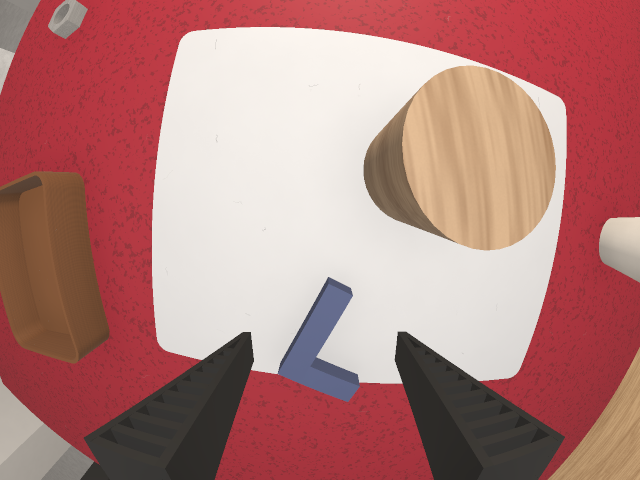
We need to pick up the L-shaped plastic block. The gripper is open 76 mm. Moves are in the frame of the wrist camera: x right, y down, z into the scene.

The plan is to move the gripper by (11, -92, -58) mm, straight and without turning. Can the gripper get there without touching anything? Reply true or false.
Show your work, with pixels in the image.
Path of the gripper's tip: (324, 348) to (362, 126)
Height above the table: 55 mm to 98 mm
After 55 mm, a finger hits the wooden cylinder at (471, 247).
Answer: false
